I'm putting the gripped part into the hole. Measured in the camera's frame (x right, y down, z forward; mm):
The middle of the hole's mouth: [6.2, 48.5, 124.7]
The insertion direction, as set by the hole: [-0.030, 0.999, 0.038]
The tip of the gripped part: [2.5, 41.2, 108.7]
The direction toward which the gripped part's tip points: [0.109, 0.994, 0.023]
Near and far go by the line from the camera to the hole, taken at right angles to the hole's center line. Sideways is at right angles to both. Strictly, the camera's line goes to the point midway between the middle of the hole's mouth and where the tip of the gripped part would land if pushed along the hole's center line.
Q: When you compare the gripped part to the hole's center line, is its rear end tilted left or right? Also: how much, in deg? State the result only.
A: Left, 8°

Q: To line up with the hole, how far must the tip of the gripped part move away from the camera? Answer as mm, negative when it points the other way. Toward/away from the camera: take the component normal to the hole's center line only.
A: 15.8

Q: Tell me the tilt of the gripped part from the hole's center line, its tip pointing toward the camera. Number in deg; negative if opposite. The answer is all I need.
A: 0

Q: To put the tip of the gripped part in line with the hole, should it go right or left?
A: Right
